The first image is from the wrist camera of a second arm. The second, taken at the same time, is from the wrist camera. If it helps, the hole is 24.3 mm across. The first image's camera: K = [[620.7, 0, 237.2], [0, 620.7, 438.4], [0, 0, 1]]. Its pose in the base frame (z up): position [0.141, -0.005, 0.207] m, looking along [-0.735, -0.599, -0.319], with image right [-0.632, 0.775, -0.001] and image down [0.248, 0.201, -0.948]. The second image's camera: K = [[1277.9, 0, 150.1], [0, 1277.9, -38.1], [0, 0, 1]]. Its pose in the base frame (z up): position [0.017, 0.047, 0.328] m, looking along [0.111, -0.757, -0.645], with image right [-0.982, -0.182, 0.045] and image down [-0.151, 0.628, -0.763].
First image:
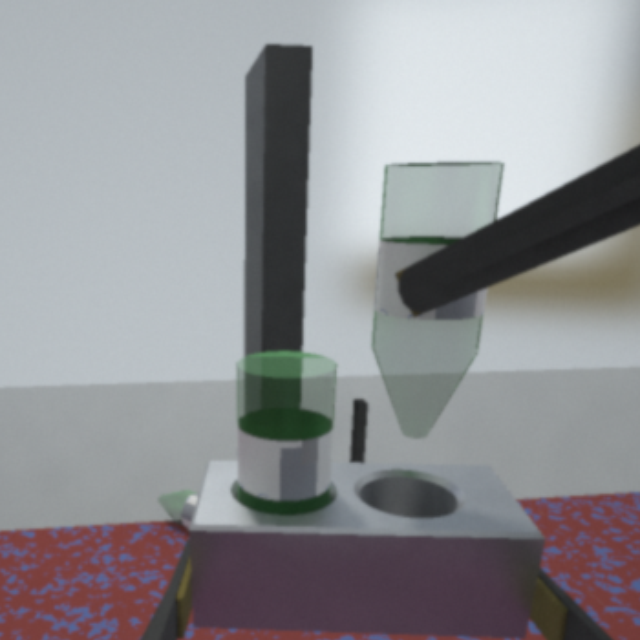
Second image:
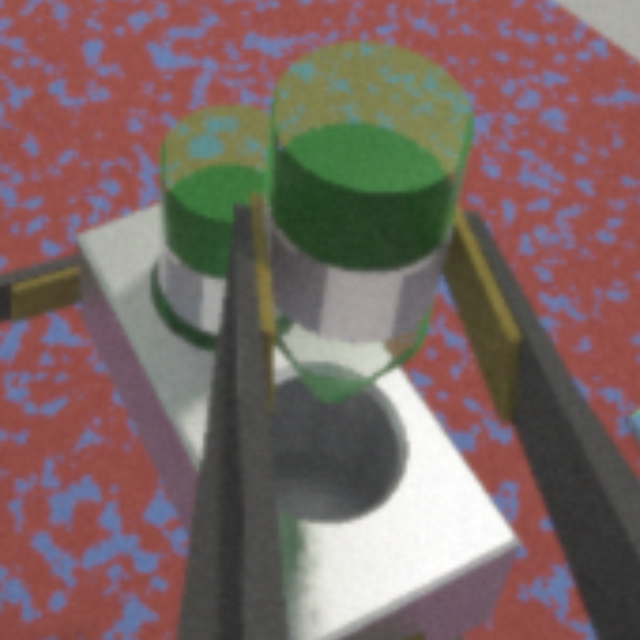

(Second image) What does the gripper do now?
It's lined up and straight, so push it straight in.
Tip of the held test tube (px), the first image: x=414, y=434
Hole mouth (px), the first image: x=408, y=491
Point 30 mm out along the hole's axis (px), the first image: x=420, y=377
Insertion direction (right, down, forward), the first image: [0.01, 0.93, 0.37]
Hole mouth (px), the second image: x=321, y=438
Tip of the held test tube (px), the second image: x=330, y=385
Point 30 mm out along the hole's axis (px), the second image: x=338, y=331
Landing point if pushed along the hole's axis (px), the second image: x=321, y=438
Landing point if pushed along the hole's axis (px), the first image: x=408, y=491
